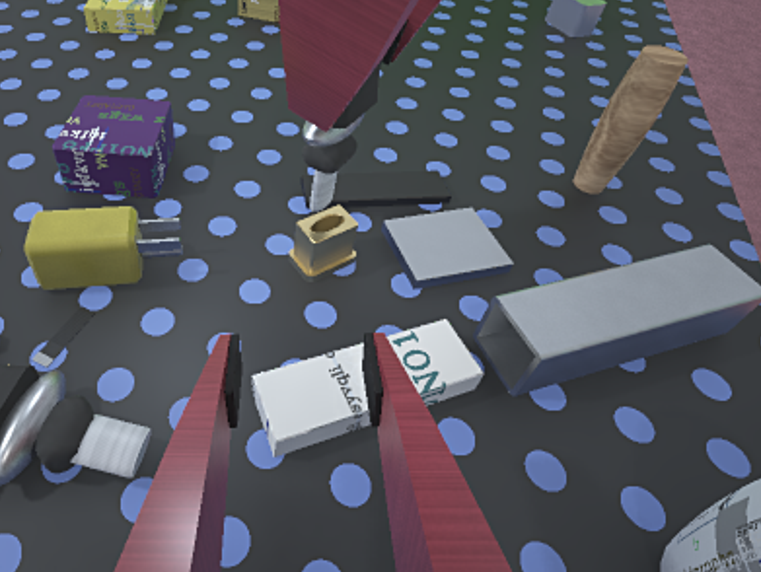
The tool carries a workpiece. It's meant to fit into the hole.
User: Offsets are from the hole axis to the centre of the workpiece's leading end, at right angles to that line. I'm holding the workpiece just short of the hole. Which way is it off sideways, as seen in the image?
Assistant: Left.
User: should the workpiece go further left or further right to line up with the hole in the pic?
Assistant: further right
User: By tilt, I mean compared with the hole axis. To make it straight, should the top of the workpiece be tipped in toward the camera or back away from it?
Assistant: It should be tipped 5 degrees in toward the camera.
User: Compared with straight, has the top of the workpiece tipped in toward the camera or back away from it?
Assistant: It has tipped 5 degrees back away from the camera.
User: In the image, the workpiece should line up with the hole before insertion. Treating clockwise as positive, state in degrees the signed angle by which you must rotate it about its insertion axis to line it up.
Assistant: +25°
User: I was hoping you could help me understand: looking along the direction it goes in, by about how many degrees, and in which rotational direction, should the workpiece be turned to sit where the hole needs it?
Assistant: 25° clockwise
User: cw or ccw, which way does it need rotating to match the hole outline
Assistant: cw
